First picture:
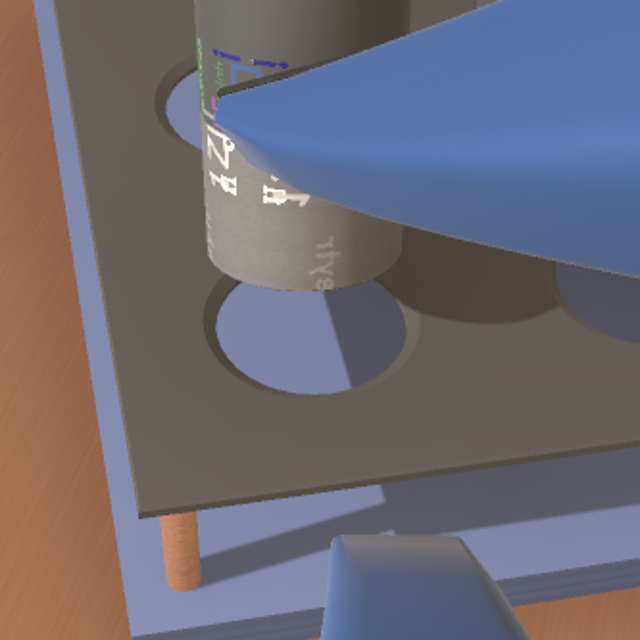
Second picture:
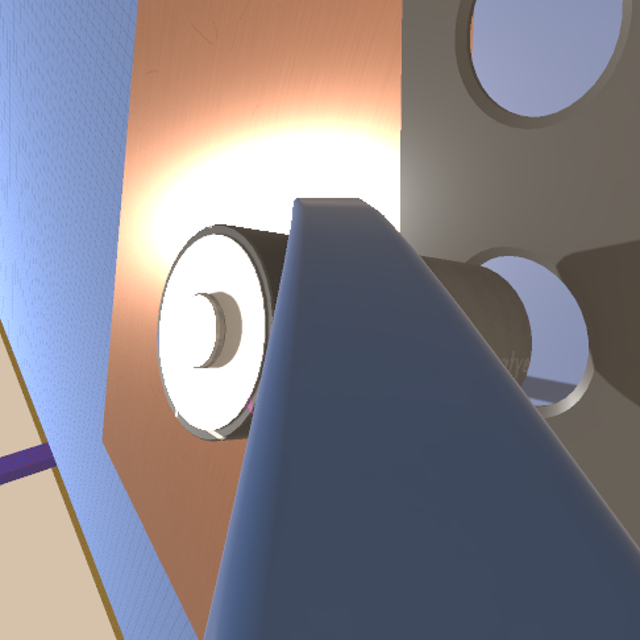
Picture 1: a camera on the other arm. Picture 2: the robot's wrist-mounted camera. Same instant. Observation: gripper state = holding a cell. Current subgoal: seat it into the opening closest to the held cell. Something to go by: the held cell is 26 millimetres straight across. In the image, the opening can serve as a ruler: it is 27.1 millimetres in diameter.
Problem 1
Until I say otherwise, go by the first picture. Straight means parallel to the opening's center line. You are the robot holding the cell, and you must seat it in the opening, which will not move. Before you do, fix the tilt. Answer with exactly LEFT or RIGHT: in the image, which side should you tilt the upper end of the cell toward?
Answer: RIGHT
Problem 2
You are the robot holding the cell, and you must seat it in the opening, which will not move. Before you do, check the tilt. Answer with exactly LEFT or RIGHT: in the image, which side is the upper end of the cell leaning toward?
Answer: LEFT
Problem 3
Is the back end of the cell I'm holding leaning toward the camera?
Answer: No.
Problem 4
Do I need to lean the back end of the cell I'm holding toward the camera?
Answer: Yes.
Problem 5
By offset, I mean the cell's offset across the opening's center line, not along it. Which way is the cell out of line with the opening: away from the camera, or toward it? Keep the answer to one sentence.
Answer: It is out of line away from the camera.
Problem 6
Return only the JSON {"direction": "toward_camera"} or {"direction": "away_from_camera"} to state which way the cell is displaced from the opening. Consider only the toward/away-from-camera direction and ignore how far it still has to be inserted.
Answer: {"direction": "away_from_camera"}
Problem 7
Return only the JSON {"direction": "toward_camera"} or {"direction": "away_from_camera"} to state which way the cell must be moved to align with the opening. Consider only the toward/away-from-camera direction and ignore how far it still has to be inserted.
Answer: {"direction": "toward_camera"}
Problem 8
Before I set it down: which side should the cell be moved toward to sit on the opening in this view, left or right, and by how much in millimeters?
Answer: Right, 1.3 millimeters
